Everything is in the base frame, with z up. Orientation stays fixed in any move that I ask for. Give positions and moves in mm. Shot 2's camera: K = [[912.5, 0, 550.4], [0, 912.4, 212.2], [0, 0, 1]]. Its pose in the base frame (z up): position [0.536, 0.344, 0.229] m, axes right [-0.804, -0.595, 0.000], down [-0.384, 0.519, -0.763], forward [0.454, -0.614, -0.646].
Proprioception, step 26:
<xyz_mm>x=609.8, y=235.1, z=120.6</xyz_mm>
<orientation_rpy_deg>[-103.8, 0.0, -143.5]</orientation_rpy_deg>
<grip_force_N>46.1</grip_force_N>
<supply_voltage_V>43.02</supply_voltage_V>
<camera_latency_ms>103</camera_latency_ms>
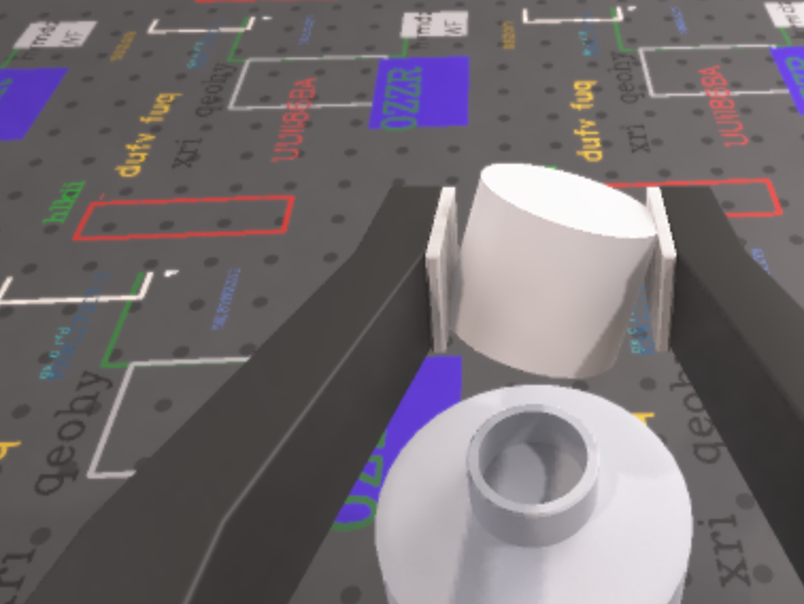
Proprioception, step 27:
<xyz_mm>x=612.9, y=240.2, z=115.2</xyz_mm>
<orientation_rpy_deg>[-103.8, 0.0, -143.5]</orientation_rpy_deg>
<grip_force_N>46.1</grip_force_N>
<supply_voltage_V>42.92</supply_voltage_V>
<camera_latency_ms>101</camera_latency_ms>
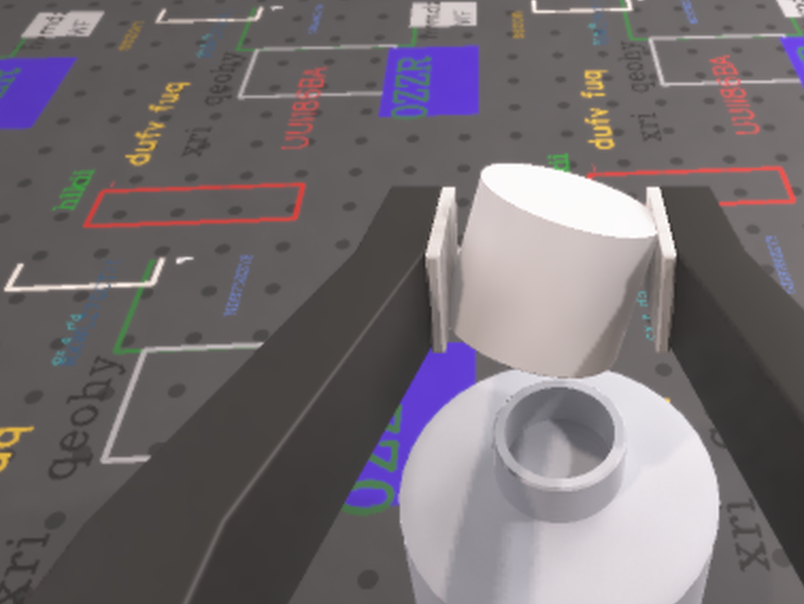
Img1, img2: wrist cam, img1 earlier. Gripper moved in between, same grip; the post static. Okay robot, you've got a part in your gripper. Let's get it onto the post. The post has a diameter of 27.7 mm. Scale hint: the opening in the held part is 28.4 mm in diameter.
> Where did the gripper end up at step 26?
x=609.8, y=235.1, z=120.6
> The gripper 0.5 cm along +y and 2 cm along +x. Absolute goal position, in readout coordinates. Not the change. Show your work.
Now at x=612.9, y=240.2, z=115.2
Move by x=20.0, y=5.0, z=0.0
x: 612.9 + 20.0 = 632.9
y: 240.2 + 5.0 = 245.2
z: 115.2 + 0.0 = 115.2
So: x=632.9, y=245.2, z=115.2
